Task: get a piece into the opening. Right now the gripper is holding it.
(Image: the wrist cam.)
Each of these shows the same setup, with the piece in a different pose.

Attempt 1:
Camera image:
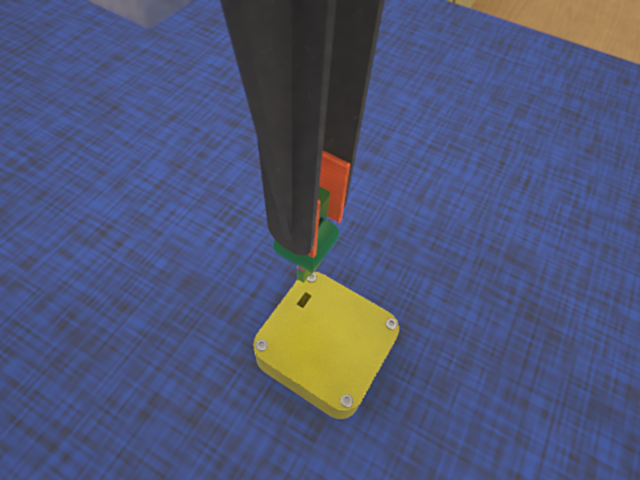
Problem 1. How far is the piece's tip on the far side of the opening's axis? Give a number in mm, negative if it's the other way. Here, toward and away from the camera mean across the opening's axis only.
0.0
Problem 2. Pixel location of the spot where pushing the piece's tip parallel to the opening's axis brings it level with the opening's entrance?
(304,300)

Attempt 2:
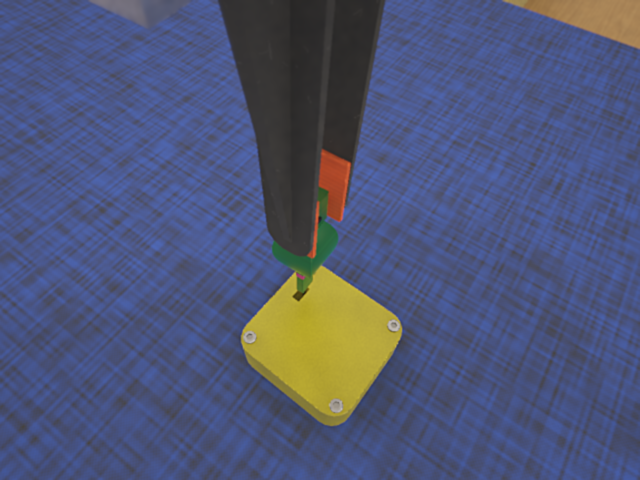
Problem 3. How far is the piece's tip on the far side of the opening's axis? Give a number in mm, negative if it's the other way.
-0.9
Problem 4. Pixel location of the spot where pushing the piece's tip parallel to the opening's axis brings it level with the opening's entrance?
(304,294)
